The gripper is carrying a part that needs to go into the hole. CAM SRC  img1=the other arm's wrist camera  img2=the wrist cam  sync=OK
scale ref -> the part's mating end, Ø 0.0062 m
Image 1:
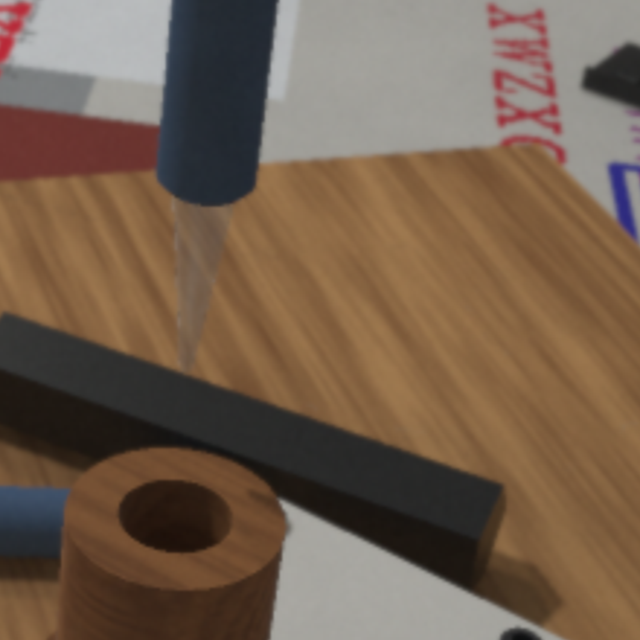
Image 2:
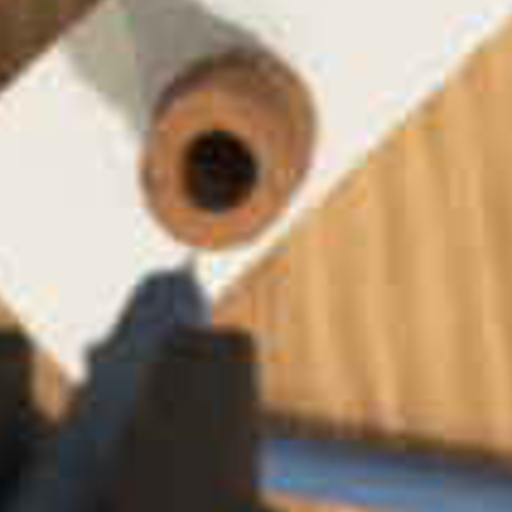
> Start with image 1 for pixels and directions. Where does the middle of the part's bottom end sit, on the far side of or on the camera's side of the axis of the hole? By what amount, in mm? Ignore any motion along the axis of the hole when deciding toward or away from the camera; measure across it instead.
far side, 8.6 mm

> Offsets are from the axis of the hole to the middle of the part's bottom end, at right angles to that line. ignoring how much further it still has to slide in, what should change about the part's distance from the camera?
make it closer

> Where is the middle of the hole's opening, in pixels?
(175, 515)

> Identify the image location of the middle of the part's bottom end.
(185, 369)

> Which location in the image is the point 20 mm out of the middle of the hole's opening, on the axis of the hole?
(193, 350)

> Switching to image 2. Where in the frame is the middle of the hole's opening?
(217, 171)

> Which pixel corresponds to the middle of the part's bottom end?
(193, 256)

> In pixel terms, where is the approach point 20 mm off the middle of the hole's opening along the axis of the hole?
(199, 205)

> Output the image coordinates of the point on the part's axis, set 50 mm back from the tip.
(124, 405)

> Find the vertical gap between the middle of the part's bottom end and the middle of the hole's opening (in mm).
11.9 mm

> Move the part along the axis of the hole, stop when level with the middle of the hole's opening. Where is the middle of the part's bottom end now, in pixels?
(204, 232)

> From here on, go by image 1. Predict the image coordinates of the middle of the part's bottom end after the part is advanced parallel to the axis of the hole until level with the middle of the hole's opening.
(175, 463)
